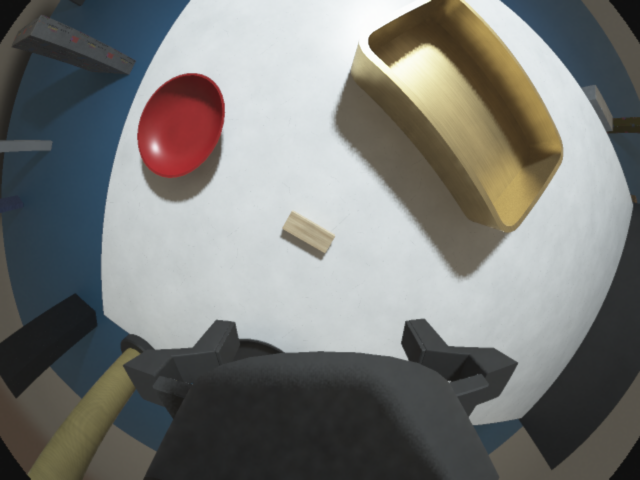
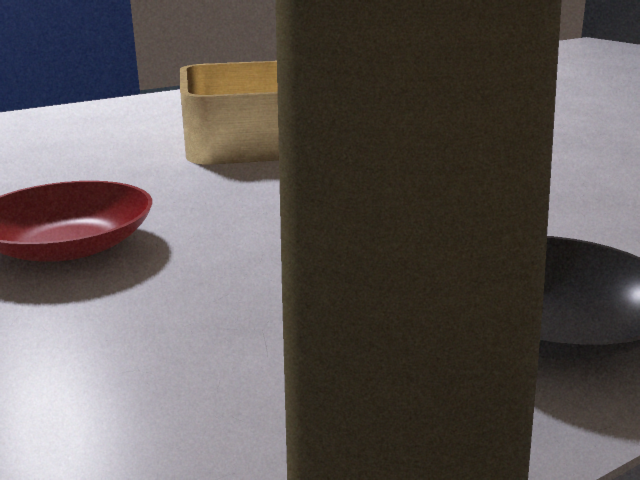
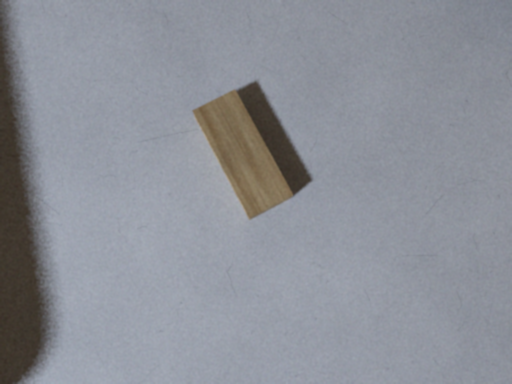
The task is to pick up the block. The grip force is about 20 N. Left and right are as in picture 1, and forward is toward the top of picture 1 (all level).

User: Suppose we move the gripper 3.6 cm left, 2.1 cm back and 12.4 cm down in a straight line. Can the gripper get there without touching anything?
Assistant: Yes.
